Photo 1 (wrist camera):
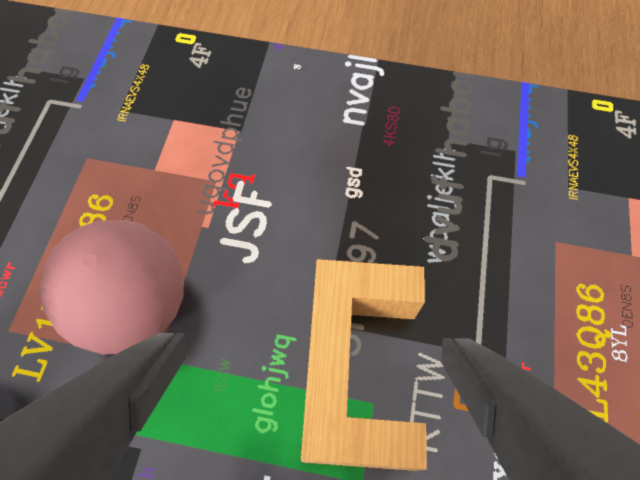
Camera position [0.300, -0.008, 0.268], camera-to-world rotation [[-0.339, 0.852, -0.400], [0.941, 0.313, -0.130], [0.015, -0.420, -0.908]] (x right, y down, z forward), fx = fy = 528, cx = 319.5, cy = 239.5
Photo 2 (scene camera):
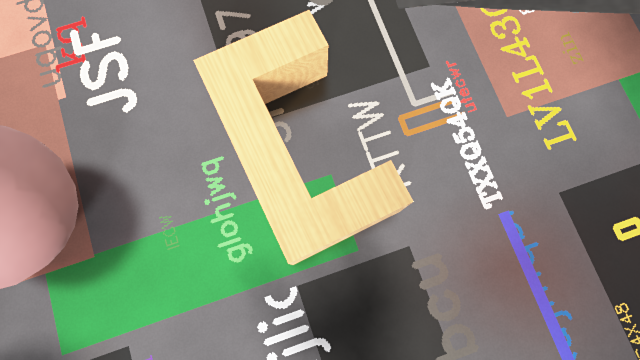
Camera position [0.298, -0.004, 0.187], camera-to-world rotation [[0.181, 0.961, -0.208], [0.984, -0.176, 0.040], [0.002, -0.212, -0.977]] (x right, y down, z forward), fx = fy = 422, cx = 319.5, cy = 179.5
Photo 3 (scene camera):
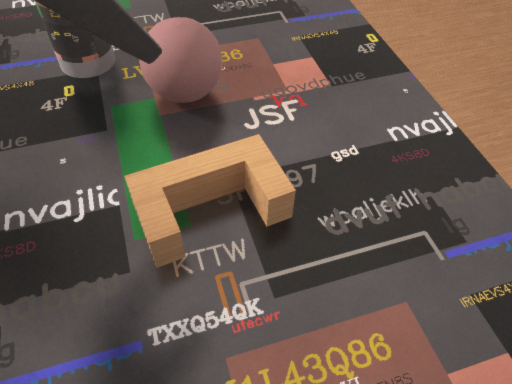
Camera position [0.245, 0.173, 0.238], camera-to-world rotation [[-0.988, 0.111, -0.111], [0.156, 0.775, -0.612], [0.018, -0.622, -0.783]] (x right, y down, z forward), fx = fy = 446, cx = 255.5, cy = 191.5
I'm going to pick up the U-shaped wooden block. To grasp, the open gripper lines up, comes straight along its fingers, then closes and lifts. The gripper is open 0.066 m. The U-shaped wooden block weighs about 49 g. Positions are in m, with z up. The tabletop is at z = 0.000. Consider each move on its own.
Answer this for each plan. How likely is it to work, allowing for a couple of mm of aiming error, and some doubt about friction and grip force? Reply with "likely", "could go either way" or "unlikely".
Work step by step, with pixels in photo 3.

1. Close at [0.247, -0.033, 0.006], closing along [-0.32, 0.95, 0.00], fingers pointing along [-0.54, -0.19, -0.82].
Open fingertips: [181, 139] and [220, 203]
Their height above the table: 0.006 m
Way in: clear.
The fingers overlap it by 0.029 m from their tips.
Width at the pads: 0.017 m
Once gripped, the pads press on it head-on.
Weight: about 49 g
Center of mass: [207, 190]
The pads can hold that.
Answer: likely

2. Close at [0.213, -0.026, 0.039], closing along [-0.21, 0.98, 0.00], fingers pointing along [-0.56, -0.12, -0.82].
Open fingertips: [233, 106] and [270, 176]
Their height above the table: 0.039 m
Way in: clear.
Between the pads: nothing. They close 0.010 m short of it.
Answer: unlikely

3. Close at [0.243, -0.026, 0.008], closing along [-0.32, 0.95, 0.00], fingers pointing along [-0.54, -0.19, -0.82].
Open fingertips: [187, 144] and [227, 210]
Their height above the table: 0.008 m
Way in: clear.
The fingers overlap it by 0.027 m from their tips.
Width at the pads: 0.018 m
Once gripped, the pads press on it head-on.
Weight: about 49 g
Center of mass: [207, 190]
The pads can hold that.
Answer: likely

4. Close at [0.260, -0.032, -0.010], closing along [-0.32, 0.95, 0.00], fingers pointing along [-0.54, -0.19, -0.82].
Open fingertips: [166, 157] and [202, 221]
Their height above the table: -0.010 m
Way in: a finger hits the U-shaped wooden block at [149, 204].
Answer: unlikely

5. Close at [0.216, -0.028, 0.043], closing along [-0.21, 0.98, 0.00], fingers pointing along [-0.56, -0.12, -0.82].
Open fingertips: [227, 98] and [264, 168]
Their height above the table: 0.043 m
Way in: clear.
Between the pads: nothing. They close 0.016 m short of it.
Answer: unlikely
